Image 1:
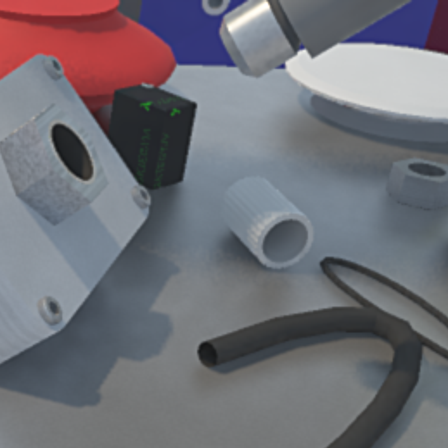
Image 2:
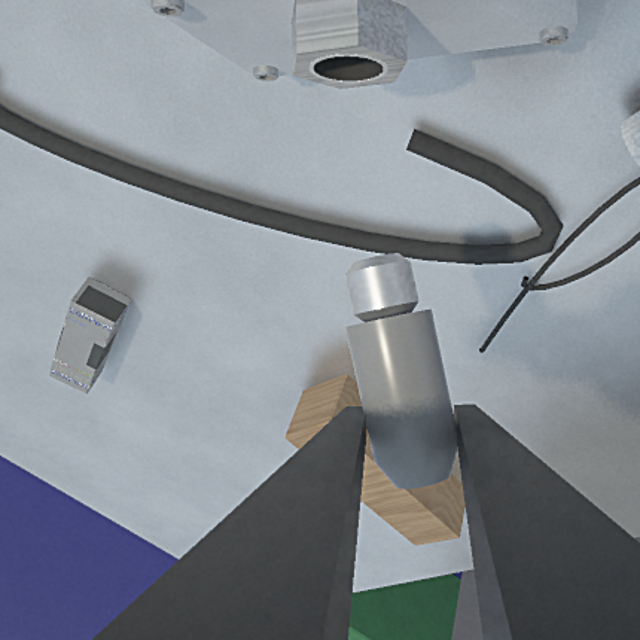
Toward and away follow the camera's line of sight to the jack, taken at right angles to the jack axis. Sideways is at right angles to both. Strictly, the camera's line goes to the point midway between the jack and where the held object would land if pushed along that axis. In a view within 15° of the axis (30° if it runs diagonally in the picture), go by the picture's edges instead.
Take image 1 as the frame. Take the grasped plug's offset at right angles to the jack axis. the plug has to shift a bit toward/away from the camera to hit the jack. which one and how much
toward, 5 mm

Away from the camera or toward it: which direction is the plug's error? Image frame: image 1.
Away from the camera.

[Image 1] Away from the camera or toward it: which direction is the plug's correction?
Toward the camera.

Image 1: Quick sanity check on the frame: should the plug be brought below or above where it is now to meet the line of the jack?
Above

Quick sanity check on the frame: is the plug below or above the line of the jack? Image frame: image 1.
Below

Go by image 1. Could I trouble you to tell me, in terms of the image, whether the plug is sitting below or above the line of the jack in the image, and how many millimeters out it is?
Below, 2 mm

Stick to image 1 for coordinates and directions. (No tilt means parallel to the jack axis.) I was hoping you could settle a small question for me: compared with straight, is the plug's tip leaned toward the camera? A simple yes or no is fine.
Yes

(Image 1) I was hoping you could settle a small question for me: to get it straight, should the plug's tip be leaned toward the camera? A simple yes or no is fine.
No

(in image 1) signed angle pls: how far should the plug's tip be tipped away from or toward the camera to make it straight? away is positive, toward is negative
+11°
